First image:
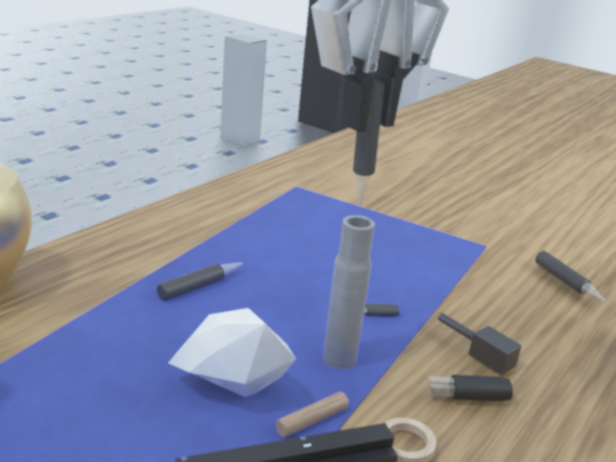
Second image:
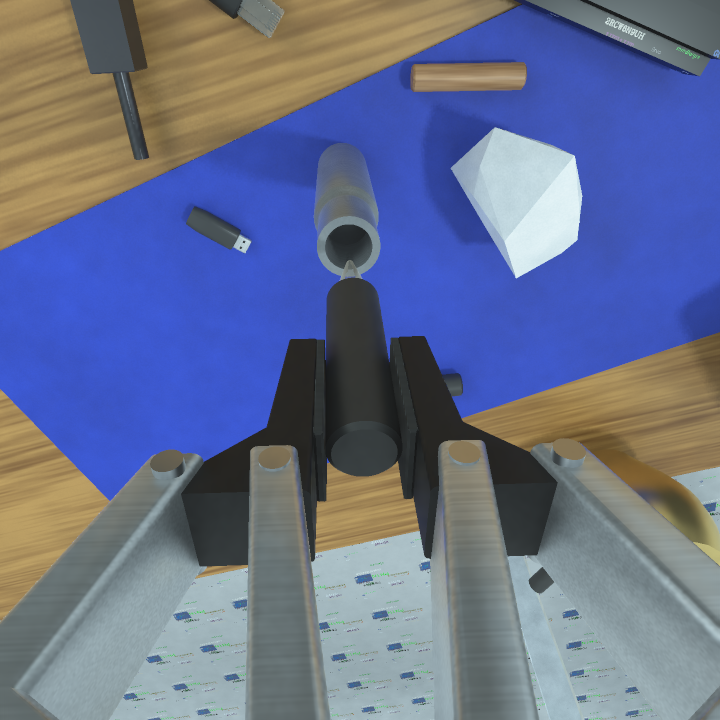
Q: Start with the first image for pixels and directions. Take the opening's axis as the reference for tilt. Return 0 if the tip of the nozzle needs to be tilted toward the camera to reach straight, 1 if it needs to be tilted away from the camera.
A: 1
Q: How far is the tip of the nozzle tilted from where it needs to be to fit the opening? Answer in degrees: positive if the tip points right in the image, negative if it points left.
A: +1.9°
